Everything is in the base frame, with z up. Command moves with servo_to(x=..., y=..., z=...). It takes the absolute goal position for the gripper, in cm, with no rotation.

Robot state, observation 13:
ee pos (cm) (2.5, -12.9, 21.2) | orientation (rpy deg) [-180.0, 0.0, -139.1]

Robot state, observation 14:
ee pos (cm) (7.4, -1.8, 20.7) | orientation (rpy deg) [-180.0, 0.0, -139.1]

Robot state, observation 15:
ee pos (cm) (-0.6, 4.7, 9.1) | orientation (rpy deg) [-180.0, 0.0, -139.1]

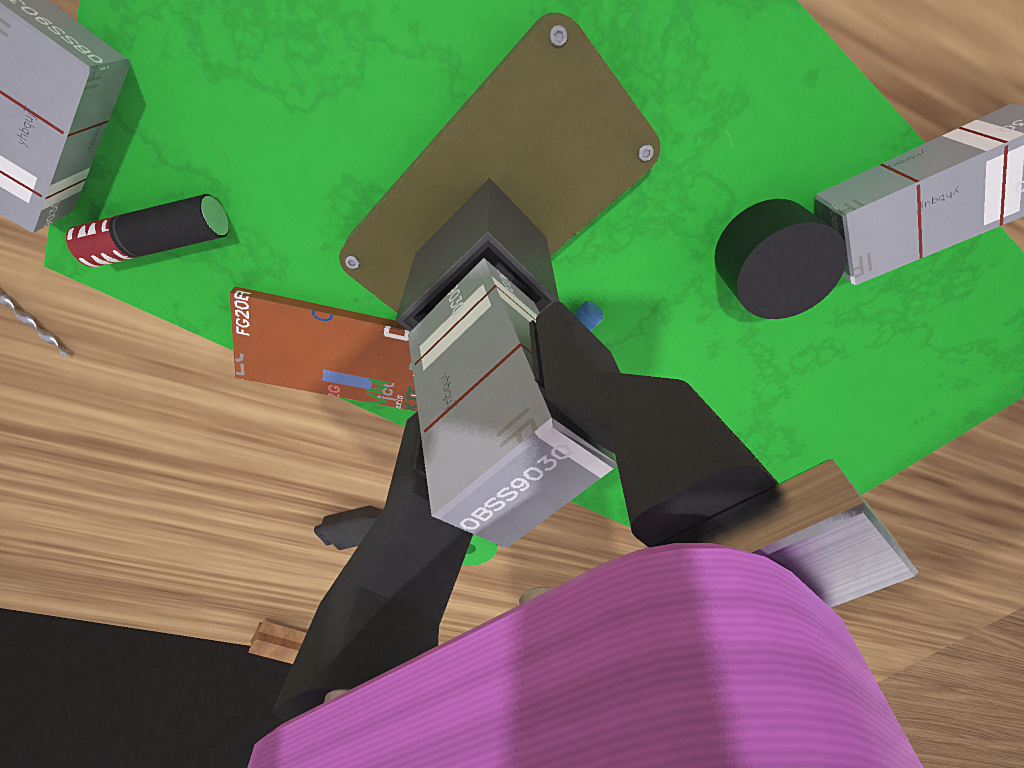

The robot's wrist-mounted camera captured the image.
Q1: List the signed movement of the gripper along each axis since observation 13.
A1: (-3.1, 17.6, -12.1)
